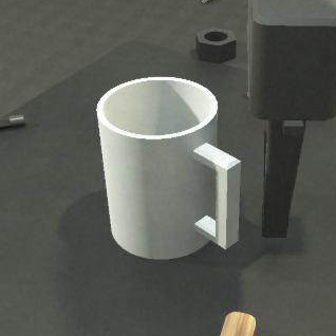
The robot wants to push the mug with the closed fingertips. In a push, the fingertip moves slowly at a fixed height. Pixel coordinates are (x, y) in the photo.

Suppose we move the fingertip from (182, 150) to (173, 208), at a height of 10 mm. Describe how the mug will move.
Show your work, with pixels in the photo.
In the photo, it goes mostly down.
The center of mass is at (167, 179). Projected to the push's height, it's at (169, 215).
The push's line passes through the center of mass.
Pushing down, through the center of mass, slides it with almost no turn.
Answer: It slides along with almost no turn.
